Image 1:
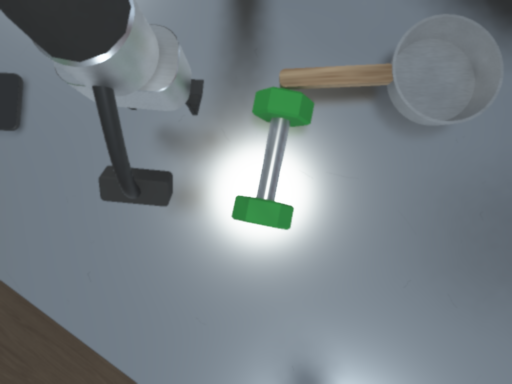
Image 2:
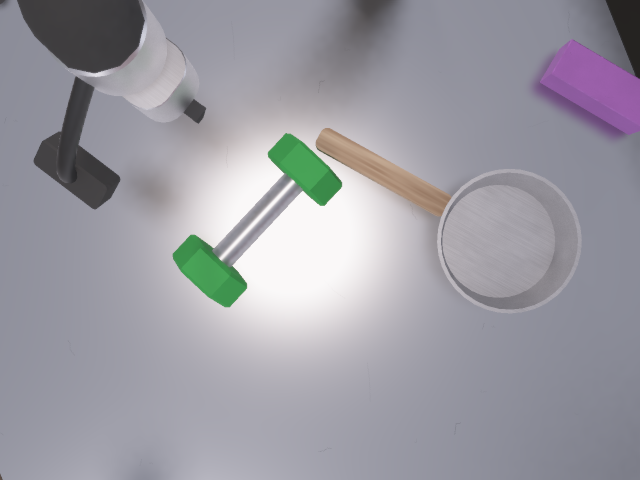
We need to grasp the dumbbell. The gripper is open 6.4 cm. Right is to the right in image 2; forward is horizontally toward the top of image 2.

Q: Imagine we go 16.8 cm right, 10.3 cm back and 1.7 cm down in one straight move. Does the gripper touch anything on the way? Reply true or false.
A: true
